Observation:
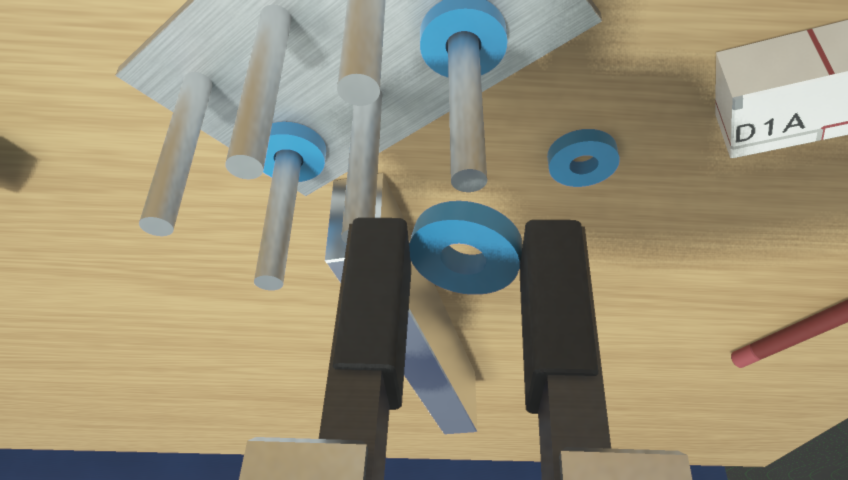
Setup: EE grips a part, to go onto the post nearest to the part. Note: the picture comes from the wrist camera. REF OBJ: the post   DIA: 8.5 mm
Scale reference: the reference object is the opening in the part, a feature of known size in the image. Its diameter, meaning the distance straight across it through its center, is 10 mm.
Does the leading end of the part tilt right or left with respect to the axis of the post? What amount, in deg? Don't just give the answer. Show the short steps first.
Leading end at [467, 239]
10 mm back along its center line: [459, 274]
If it were straight, that would be at [469, 278]
The difference has a component of 9.5 px left
At about 4.78 px/mm, that's 9.5 / 4.78 = 2.0 mm
Its rear end leans asin(2.0 / 10) = 12° that way, so its leading end points right
=> Right, 12°
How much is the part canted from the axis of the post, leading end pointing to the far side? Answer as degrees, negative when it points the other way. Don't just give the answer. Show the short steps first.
Leading end at [467, 239]
10 mm back along its center line: [459, 274]
If it were straight, that would be at [469, 278]
The difference has a component of 3.3 px to the near side
At about 2.49 px/mm, that's 3.3 / 2.49 = 1.3 mm
Its rear end leans asin(1.3 / 10) = 7° that way, so its leading end points to the far side
=> 7
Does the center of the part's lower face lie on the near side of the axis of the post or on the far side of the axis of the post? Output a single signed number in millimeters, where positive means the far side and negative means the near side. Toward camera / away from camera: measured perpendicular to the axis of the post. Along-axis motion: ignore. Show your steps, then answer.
Leading end at [467, 239], post at [469, 180]
Gap along the axis ≈ 17.0 mm
Pushed straight on, it lands at [465, 179]
Its miss has a component of 1.6 px to the near side
Scale that way ≈ 2.74 px/mm
Offset = 1.6 / 2.74 = 0.6 mm
=> -0.6
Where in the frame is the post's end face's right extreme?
[487, 180]
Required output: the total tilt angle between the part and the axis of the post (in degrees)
14°
